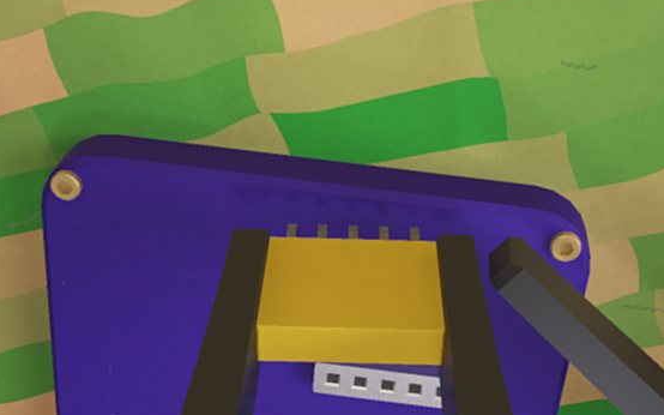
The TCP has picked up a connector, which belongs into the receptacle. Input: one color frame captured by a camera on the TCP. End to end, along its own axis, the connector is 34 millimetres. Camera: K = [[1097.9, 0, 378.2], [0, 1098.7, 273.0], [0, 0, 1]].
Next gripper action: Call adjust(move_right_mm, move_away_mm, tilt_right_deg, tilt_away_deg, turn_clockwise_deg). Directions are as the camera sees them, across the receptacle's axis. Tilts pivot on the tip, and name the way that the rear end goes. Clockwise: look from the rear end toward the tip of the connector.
adjust(10.1, 32.2, -5, 0, 3)

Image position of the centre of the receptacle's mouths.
(387, 386)

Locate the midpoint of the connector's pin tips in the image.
(353, 229)

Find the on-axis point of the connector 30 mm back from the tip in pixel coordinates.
(350, 332)

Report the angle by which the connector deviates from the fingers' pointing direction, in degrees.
1°

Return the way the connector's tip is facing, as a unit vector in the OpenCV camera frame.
[-0.01, -0.53, 0.85]

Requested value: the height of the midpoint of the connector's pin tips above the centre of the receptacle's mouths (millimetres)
1.1 mm

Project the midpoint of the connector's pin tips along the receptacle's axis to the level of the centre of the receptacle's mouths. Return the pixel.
(353, 226)
